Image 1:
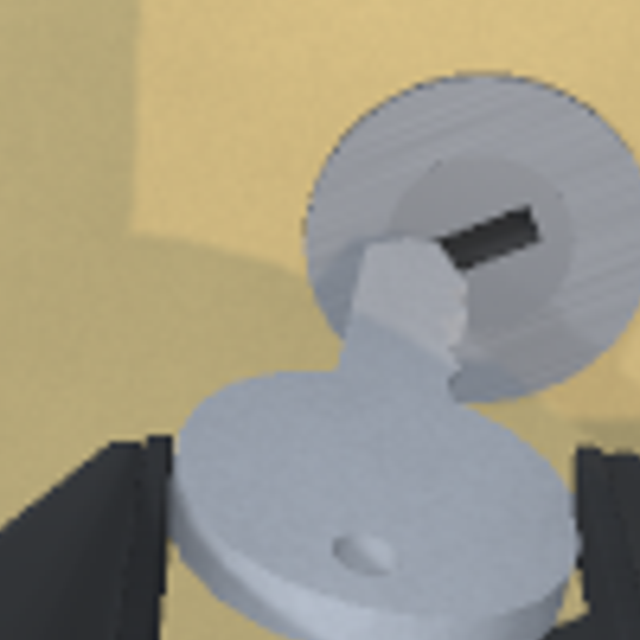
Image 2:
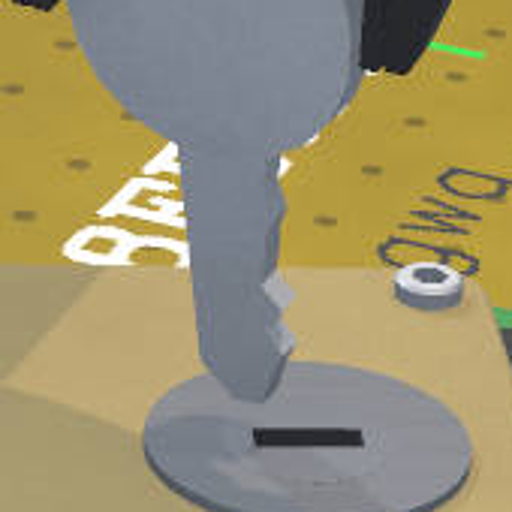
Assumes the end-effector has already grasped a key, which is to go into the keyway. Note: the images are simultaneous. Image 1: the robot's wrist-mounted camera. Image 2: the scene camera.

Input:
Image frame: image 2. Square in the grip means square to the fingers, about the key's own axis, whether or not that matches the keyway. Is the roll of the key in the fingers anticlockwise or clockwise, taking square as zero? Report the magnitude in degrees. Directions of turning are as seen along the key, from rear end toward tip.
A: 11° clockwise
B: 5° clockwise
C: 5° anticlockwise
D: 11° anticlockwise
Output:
A
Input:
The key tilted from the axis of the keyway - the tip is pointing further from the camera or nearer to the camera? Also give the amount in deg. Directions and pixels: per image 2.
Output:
further, 1°
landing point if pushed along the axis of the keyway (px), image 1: [418, 241]
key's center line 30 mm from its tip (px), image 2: [221, 55]
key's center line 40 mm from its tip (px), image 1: [363, 560]
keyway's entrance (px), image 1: [480, 243]
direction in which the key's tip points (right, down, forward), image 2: [0.06, 0.86, 0.51]
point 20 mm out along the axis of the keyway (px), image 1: [503, 358]
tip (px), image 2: [256, 394]
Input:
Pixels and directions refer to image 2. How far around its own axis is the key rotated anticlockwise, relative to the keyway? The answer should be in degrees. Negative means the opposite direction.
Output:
-34
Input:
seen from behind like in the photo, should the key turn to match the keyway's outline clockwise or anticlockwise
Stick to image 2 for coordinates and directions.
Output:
anticlockwise
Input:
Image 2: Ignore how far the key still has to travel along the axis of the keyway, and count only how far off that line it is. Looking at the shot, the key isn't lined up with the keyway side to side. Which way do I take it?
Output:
Right
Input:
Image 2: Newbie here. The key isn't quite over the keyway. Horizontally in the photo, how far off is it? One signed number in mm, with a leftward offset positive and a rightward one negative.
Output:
+4 mm
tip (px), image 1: [420, 256]
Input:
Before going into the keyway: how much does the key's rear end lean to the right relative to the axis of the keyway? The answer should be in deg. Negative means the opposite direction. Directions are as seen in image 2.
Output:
-8
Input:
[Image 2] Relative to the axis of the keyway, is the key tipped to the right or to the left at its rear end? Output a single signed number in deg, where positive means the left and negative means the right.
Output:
8
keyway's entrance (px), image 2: [308, 438]
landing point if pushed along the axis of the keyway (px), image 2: [253, 426]
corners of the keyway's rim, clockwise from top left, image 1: [417, 246], [527, 204], [542, 241], [433, 282]
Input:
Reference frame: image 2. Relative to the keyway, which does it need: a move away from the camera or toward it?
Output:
toward
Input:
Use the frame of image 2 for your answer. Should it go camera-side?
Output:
Yes.
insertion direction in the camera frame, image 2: [-0.09, 0.87, 0.48]
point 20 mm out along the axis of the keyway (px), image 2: [325, 214]
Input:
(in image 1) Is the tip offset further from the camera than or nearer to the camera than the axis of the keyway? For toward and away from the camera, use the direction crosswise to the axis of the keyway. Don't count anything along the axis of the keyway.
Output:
nearer
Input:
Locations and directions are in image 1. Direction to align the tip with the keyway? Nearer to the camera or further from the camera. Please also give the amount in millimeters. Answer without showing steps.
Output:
further, 1 mm
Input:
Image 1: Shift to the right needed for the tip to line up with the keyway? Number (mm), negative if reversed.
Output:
5
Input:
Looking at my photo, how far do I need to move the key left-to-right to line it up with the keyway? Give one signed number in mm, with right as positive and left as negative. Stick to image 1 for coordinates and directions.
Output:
+5 mm
